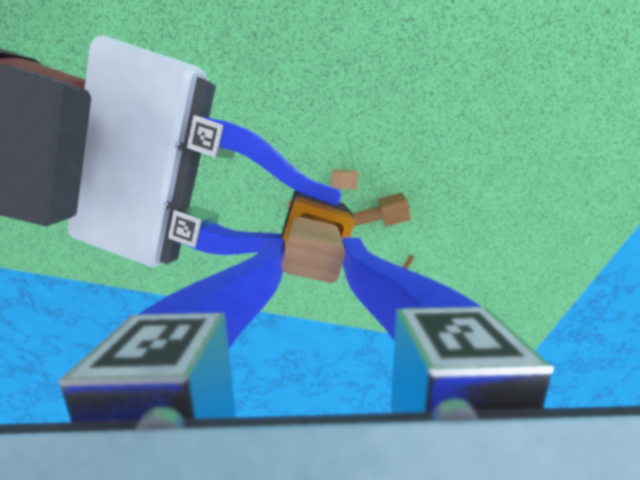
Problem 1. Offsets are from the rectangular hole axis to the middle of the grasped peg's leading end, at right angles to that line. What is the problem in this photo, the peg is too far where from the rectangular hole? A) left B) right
A
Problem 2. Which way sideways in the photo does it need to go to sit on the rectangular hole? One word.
right
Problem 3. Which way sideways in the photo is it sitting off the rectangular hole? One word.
left
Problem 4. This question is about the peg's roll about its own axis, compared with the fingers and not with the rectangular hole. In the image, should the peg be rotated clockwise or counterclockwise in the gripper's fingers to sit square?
counterclockwise
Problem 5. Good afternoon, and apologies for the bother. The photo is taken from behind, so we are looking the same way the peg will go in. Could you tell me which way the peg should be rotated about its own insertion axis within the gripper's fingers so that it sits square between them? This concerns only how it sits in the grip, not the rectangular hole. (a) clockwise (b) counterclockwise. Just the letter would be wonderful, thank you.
b
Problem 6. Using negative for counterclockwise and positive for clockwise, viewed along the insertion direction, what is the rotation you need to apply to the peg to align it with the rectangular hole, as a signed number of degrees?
+4°
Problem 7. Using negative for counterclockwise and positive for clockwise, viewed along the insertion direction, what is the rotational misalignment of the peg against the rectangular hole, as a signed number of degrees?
-4°
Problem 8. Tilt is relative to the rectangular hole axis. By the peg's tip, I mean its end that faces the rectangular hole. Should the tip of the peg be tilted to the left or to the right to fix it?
The tip should be tilted to the left.
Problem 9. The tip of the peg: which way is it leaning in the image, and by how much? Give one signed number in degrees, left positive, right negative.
-2°
